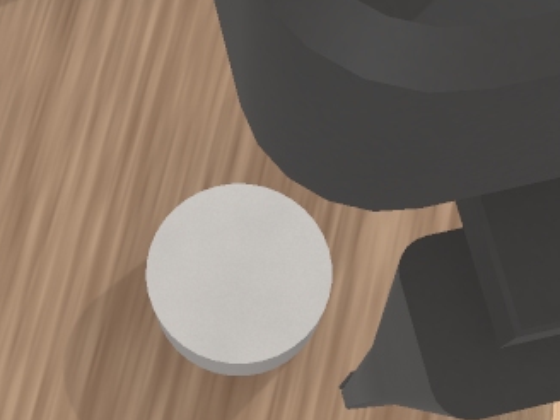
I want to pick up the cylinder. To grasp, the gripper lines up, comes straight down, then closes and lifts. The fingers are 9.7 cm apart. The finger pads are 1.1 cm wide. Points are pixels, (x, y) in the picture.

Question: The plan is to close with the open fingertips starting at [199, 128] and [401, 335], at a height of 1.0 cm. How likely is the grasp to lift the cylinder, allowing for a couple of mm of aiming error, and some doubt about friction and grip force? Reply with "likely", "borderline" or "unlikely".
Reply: unlikely
